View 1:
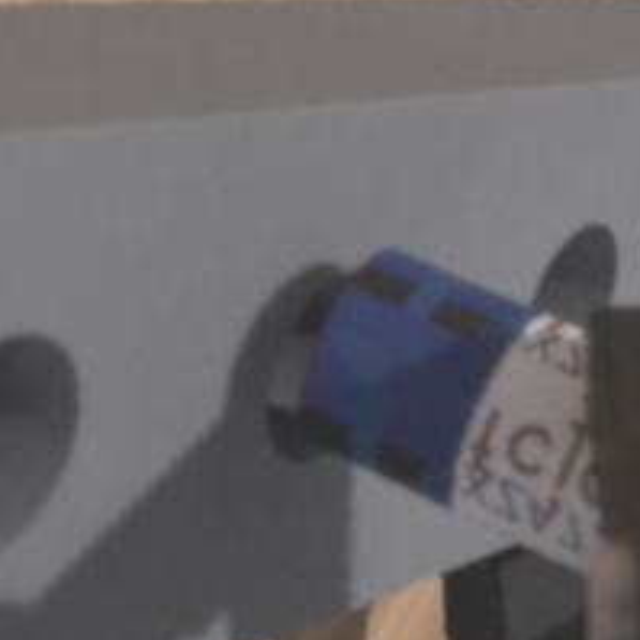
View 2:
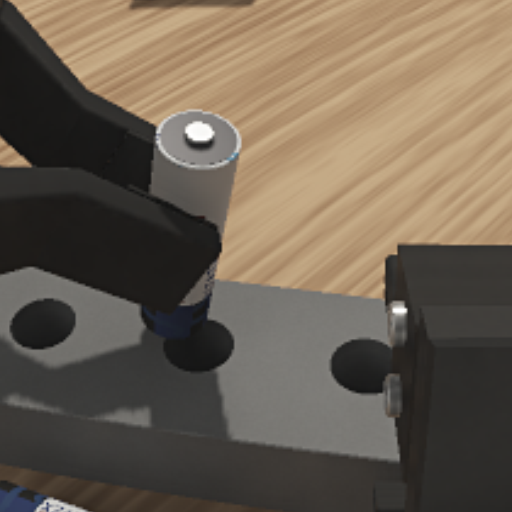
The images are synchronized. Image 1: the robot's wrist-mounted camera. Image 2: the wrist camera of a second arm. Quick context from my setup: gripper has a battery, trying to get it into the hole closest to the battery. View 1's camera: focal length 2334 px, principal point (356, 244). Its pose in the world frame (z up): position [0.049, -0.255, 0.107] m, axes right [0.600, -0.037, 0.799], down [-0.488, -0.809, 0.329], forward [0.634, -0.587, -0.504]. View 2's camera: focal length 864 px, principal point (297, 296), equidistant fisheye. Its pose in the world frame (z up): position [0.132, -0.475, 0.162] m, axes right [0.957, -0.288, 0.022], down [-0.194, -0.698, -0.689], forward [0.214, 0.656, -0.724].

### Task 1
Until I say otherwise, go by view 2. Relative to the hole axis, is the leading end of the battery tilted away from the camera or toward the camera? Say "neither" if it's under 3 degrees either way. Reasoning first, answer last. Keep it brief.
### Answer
If it were straight, the battery would be seen about 43° from end-on
It's seen about 35° from end-on
Its tail end leans 43 - 35 = 8° toward the camera, so its leading end points away from the camera
Answer: Away
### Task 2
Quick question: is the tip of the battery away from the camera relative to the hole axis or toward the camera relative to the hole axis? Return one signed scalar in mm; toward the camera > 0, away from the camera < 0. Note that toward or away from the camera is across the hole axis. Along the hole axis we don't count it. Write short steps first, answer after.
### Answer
View 2: leading end at (173, 311), hole at (198, 344)
View 1: leading end at (347, 342), hole at (332, 366)
Let g be the gap along the axis, d the offset away from view 2's camera, and s the offset to the right in view 2
s ≈ -4.4 mm
In view 2 it looks 7.4 mm out along the axis: 0.65 g + 0.76 d + 0.01 s = 7.4
In view 1 it looks 0.3 mm out along the axis: 0.87 g - 0.31 d + 0.38 s = 0.3
Solving: g = 4.4 mm, d = 6.0 mm
Answer: -6.0
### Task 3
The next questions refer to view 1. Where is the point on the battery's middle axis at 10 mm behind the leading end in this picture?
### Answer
(478, 403)
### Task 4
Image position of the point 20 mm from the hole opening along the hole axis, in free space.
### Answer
(570, 472)
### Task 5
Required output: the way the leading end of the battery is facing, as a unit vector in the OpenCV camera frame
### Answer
[-0.87, -0.39, 0.32]
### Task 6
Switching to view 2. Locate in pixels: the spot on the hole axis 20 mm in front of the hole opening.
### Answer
(192, 277)
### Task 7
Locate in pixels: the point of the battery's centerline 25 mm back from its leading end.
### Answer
(184, 234)
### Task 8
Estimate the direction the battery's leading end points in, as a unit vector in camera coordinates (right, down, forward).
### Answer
[-0.19, 0.59, 0.78]
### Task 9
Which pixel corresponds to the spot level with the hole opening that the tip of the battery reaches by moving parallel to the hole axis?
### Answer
(175, 325)
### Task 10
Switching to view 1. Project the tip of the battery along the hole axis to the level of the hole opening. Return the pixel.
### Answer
(296, 320)
